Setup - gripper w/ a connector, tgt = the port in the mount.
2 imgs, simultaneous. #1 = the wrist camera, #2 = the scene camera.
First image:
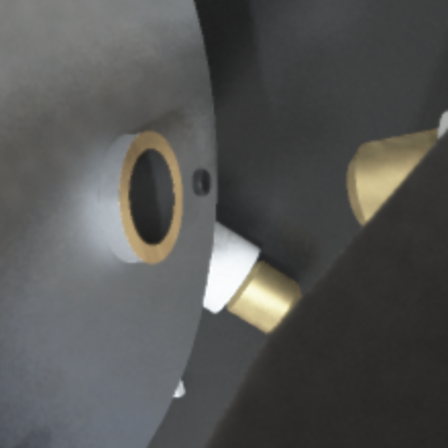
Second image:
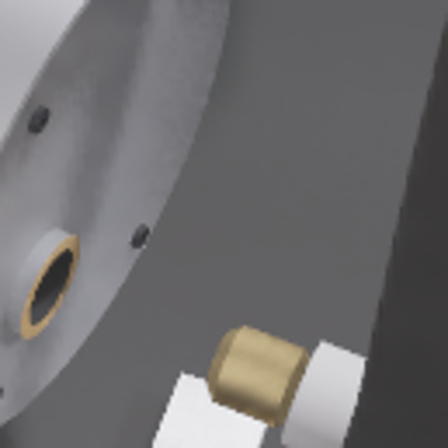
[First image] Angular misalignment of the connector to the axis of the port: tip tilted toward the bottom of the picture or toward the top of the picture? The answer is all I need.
down
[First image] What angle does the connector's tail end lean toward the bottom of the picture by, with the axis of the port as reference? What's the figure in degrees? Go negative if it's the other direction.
-7
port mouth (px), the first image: (152, 196)
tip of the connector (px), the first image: (360, 192)
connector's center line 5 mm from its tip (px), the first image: (395, 186)
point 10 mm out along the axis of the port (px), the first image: (222, 192)
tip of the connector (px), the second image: (217, 359)
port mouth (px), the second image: (50, 287)
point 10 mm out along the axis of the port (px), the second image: (104, 314)
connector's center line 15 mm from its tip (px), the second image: (308, 395)
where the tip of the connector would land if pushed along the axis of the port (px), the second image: (52, 277)
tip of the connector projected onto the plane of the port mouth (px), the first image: (146, 205)
